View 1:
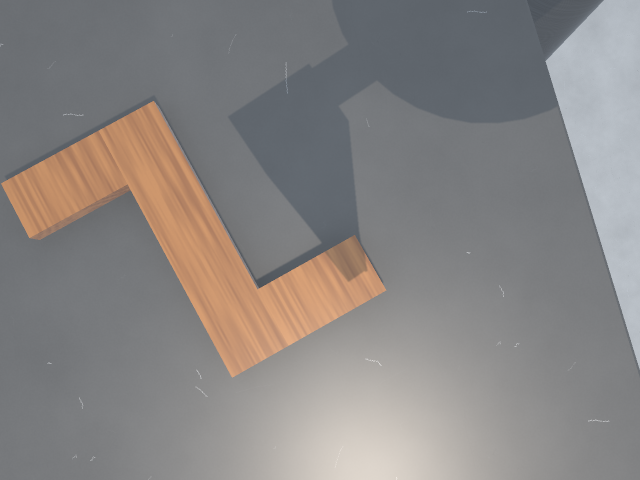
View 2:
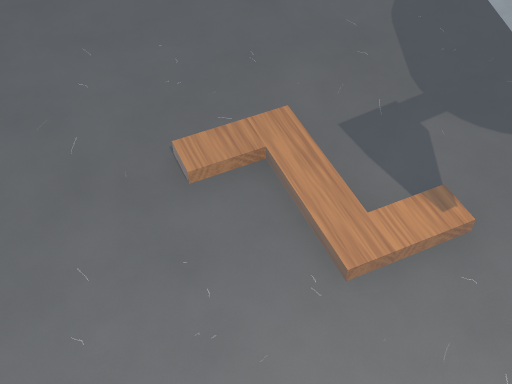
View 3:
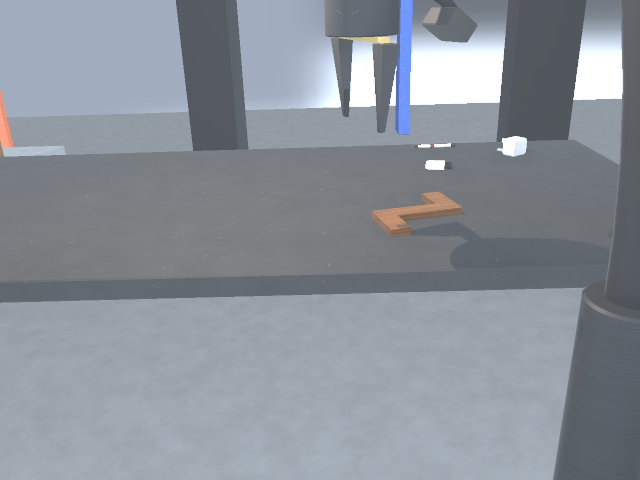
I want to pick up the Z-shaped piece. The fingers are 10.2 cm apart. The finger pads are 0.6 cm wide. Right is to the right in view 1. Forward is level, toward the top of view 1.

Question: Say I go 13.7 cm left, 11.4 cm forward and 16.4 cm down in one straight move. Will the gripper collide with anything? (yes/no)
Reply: yes
